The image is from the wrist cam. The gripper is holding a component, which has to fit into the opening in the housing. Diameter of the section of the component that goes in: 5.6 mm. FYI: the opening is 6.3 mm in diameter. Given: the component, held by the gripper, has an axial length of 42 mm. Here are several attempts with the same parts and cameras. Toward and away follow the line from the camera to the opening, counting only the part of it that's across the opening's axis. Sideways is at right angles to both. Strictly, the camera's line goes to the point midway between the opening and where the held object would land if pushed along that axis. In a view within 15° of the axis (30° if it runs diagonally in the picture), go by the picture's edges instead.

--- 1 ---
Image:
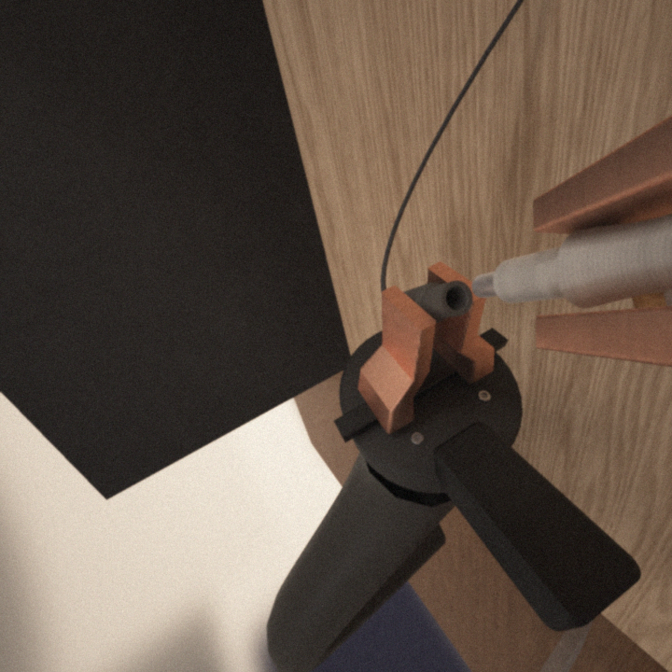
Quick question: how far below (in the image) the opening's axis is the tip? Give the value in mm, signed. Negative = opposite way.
-1.6

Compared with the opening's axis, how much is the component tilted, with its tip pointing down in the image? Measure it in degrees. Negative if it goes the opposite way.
-3

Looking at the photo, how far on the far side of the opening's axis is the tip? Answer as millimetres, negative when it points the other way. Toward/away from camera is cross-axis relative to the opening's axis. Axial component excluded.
2.4

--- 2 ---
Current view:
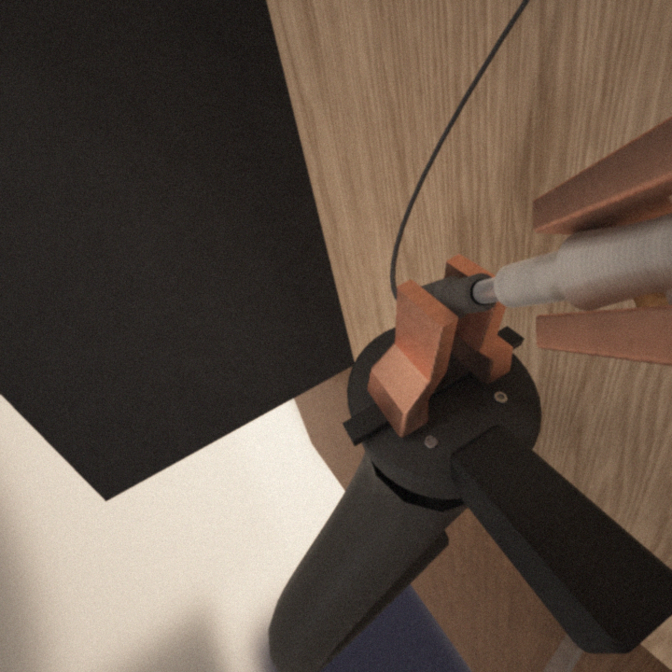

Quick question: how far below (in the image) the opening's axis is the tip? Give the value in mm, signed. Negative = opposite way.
0.0

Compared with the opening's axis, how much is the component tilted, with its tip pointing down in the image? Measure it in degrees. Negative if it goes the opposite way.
0

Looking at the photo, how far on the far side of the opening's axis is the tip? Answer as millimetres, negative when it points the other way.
0.0

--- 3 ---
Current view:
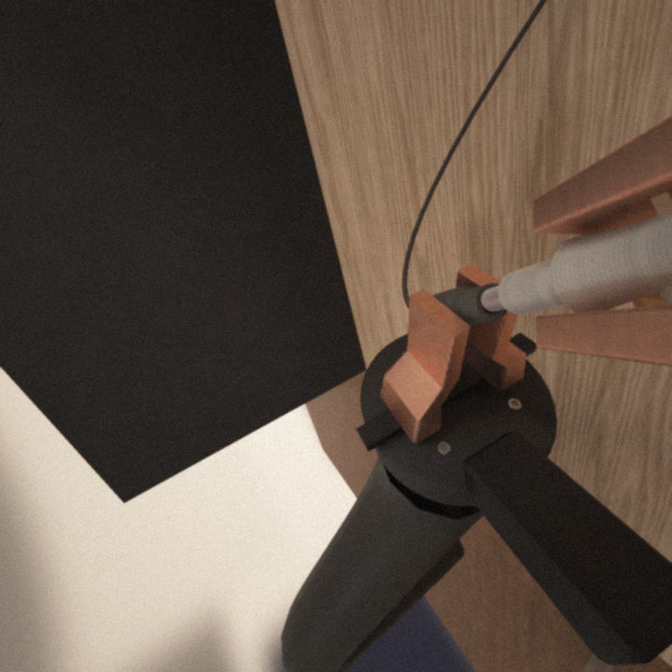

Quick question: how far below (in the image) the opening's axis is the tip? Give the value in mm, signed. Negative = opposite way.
-0.5

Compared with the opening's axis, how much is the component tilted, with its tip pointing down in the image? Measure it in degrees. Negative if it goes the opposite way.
3

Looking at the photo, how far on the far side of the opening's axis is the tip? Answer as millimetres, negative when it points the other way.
-1.7

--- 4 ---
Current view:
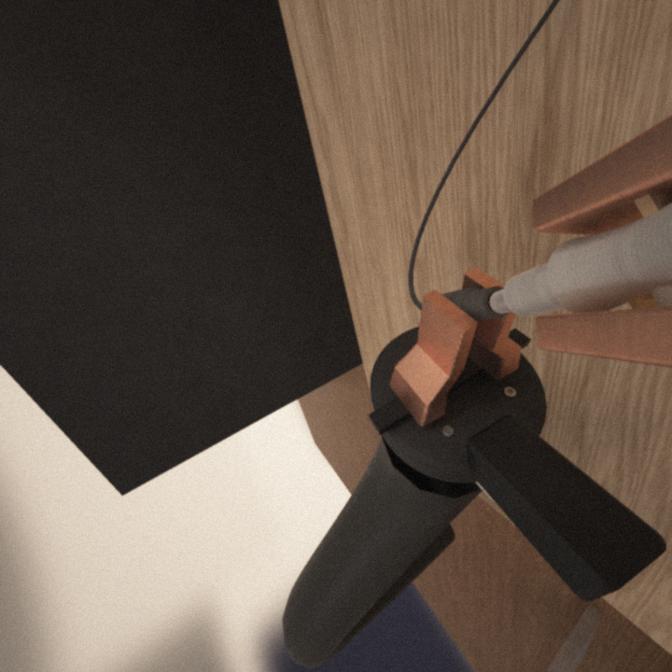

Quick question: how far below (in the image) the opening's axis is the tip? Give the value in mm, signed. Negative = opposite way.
0.2

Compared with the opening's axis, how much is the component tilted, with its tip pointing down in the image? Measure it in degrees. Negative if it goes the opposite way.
6

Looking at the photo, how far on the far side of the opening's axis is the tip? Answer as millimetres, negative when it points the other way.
-9.8

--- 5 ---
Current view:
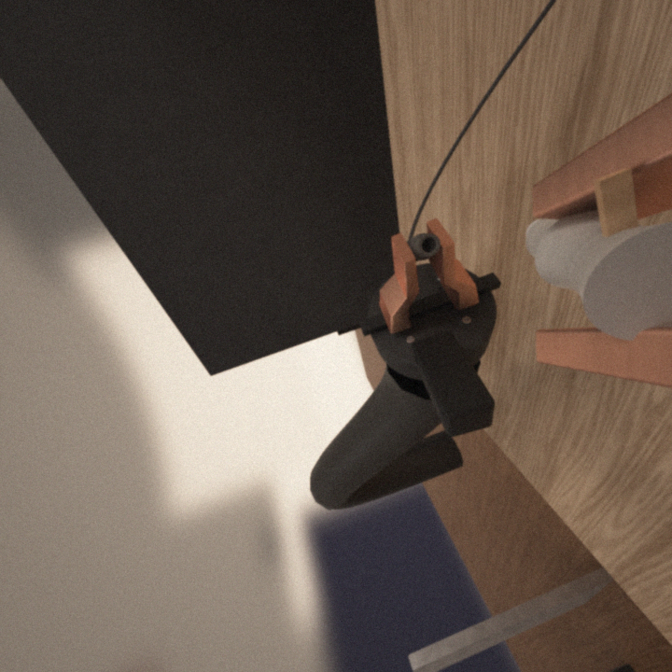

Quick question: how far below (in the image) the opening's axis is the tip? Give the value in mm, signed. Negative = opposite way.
4.1

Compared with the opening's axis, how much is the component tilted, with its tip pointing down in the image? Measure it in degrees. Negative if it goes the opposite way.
-10

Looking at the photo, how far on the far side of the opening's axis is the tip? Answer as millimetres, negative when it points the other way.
8.9

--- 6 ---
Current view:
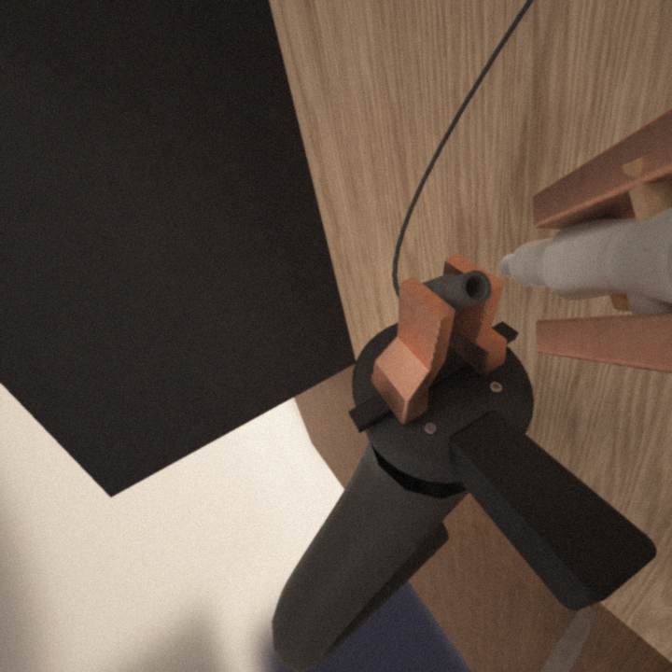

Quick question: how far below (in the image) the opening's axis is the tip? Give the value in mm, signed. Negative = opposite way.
-3.1

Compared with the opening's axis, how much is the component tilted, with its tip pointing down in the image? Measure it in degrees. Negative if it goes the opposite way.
-7

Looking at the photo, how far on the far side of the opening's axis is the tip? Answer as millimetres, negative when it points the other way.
3.5

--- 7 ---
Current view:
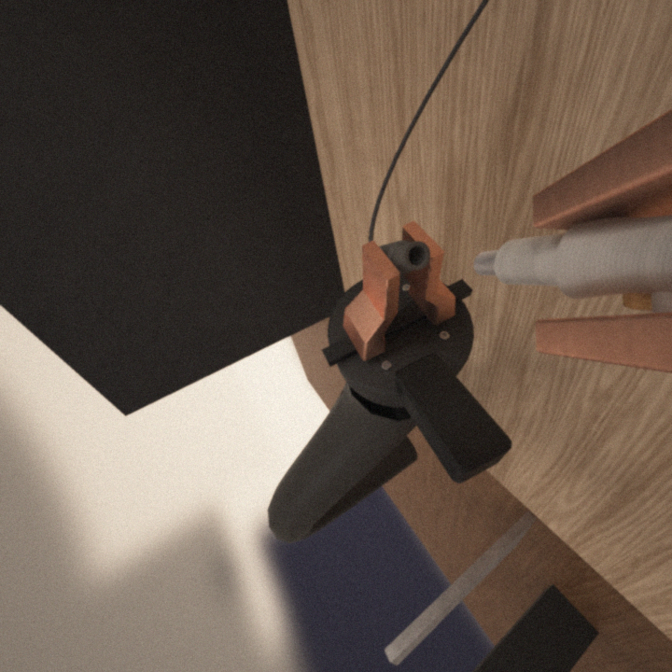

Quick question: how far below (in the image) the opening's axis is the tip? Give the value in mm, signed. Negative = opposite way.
3.6

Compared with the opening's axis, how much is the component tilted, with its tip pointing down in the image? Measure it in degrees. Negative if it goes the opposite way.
0

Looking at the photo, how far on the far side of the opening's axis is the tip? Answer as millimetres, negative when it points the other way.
2.0

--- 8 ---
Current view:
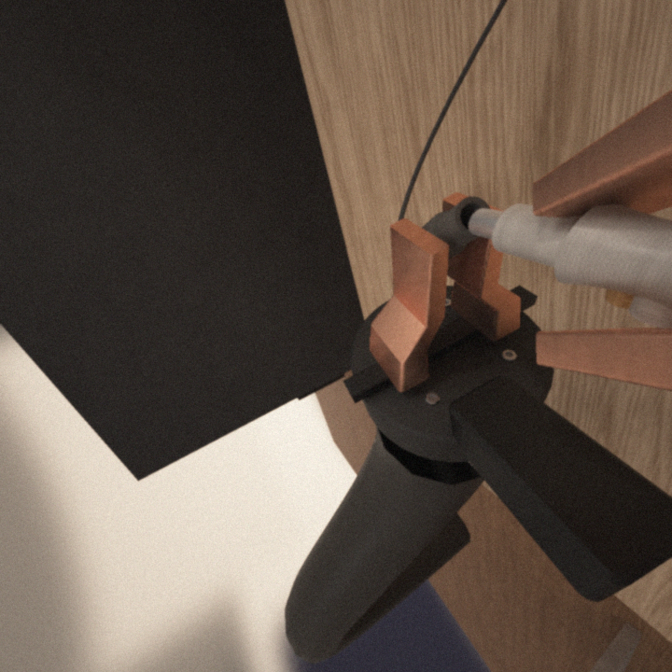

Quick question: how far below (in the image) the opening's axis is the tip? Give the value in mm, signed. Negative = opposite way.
1.5

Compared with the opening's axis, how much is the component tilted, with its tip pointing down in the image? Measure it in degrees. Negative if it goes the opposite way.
-33
